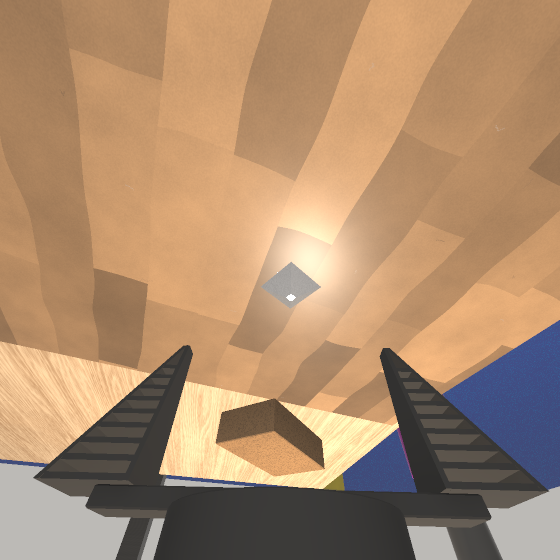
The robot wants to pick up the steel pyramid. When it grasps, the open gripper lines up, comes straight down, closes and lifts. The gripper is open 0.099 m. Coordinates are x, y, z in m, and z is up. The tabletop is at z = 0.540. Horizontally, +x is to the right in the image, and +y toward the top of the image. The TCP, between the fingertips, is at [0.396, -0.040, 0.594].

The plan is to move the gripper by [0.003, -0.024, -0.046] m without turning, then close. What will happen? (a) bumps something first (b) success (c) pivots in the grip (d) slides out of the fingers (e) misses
e
